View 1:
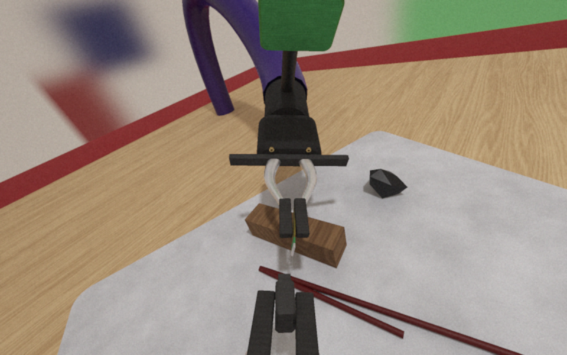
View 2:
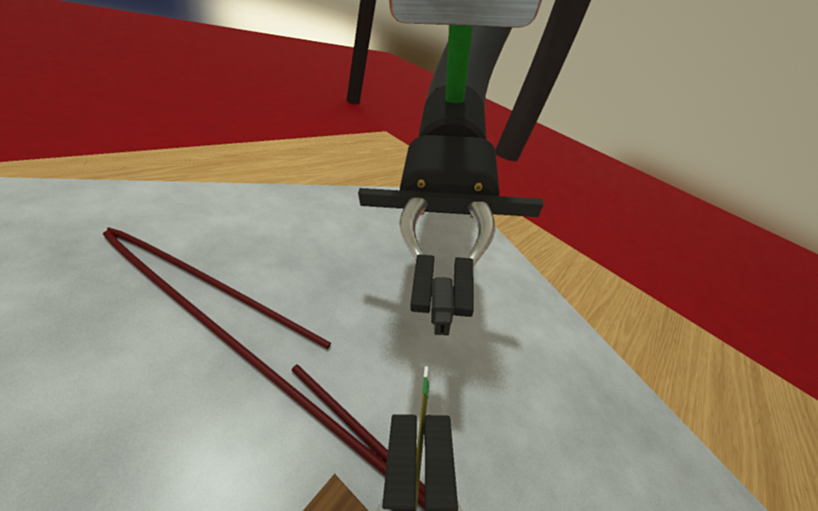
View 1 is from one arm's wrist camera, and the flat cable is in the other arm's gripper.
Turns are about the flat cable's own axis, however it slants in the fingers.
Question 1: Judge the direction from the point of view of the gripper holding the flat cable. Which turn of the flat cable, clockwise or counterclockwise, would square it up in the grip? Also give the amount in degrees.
clockwise, 10 degrees

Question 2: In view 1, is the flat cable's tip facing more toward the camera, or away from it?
toward
